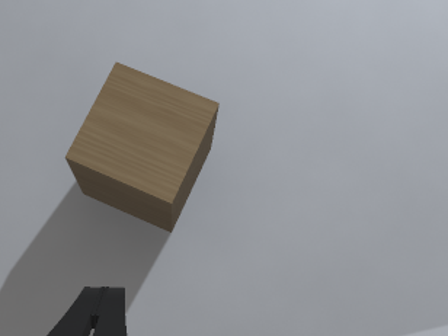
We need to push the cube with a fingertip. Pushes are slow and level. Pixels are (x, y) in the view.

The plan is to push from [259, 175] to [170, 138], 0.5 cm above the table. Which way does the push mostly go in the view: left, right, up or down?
left

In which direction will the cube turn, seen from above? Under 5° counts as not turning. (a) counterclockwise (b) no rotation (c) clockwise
a
